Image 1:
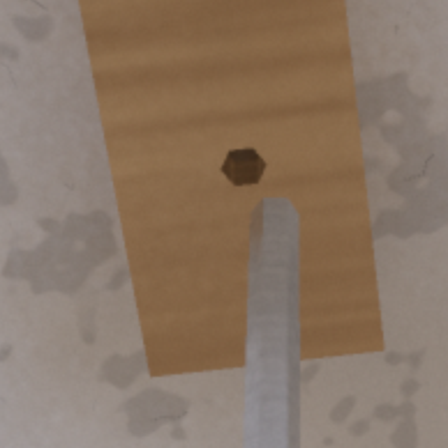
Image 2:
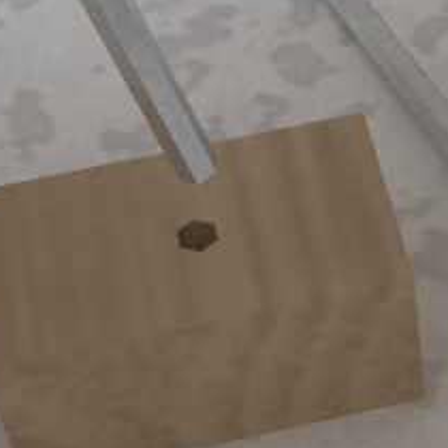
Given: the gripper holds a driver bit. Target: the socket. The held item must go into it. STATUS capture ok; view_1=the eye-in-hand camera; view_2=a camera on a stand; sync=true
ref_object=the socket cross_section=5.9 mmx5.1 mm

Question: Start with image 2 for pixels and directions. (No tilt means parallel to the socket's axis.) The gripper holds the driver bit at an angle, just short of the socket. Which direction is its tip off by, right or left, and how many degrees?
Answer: Right, 13 degrees
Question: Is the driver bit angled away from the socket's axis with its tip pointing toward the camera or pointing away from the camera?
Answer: toward
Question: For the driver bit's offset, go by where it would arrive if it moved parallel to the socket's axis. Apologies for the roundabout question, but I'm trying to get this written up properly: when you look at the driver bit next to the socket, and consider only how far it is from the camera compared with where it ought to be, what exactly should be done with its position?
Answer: Move it farther from the camera
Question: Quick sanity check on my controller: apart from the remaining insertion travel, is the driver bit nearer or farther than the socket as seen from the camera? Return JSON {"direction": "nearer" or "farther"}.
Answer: {"direction": "nearer"}
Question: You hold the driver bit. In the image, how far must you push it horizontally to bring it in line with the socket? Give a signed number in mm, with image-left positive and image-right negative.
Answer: +2.0 mm
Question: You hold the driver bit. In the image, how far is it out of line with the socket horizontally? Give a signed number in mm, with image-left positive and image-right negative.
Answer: -2.0 mm
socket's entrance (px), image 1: (243, 167)
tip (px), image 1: (274, 211)
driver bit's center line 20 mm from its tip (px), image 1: (273, 341)
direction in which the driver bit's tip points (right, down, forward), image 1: [0.02, -0.60, 0.80]
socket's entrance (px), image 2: (197, 235)
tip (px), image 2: (199, 170)
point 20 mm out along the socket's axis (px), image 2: (173, 127)
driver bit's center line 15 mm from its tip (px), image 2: (153, 85)
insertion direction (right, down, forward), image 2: [0.05, 0.65, 0.76]
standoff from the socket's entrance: 15.6 mm
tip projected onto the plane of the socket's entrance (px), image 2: (216, 252)
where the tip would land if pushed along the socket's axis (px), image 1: (271, 149)
